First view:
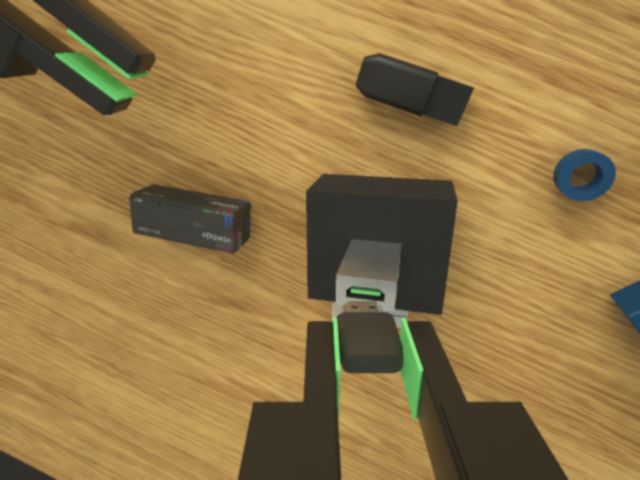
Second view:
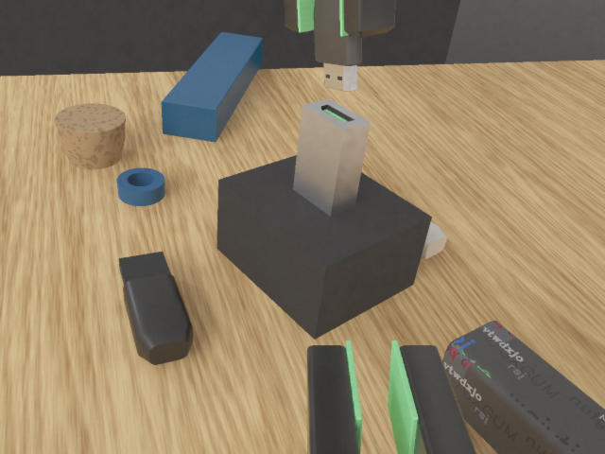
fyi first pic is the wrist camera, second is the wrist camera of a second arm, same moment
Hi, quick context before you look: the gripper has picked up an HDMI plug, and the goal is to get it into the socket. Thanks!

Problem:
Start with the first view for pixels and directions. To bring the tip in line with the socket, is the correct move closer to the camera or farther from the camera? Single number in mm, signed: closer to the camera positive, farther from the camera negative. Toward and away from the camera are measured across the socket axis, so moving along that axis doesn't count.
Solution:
-0.3

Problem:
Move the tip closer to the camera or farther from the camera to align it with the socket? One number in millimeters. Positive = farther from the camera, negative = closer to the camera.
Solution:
0.3

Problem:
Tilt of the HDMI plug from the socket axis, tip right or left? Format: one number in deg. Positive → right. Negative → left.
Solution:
-13

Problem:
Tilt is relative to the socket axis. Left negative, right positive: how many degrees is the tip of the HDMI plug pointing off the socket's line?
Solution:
-13°

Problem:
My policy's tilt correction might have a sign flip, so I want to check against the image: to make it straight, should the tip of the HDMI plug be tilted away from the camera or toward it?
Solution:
The tip should be tilted toward the camera.

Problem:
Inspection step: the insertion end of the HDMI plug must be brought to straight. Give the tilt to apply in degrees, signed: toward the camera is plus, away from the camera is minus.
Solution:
2°

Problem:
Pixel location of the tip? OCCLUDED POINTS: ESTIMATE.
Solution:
(361, 306)

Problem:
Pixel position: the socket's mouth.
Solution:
(365, 293)

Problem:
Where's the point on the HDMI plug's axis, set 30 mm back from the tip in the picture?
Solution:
(372, 362)

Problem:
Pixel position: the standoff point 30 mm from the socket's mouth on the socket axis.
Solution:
(352, 341)

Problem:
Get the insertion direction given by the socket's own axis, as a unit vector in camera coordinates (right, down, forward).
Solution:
[0.23, -0.37, 0.90]

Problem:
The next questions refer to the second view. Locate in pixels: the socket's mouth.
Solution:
(335, 113)

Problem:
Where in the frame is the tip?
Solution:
(338, 88)

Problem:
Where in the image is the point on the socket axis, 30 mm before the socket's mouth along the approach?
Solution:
(347, 30)

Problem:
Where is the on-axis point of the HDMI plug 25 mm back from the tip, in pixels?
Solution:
(336, 13)

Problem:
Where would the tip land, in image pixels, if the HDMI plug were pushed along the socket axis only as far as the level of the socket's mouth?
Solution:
(335, 113)

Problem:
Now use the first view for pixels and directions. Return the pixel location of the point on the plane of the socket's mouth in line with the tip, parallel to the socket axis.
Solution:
(365, 292)
